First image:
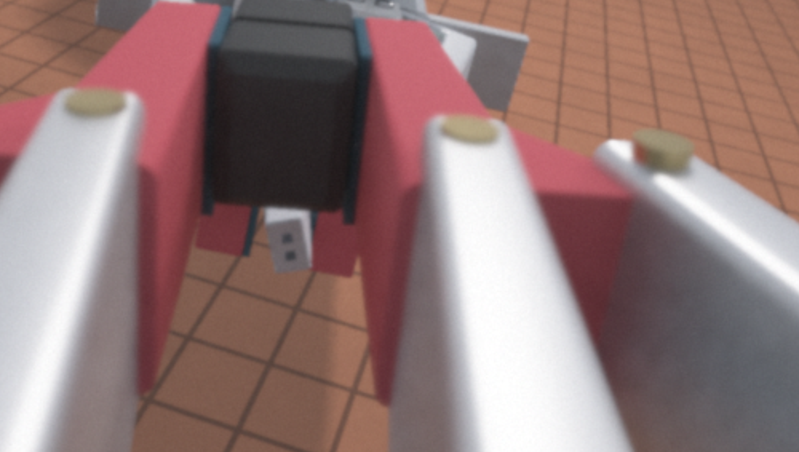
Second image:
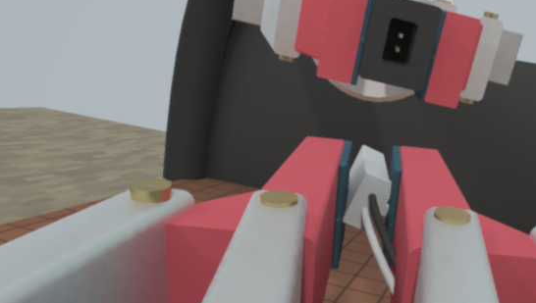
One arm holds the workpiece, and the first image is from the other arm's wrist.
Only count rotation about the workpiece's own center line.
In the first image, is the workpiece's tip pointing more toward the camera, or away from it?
Toward
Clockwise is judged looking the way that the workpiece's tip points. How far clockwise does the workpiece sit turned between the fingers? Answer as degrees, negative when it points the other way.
21
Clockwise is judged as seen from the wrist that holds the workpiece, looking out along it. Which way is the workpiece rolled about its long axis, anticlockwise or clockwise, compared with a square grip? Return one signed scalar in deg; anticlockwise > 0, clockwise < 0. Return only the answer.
-21
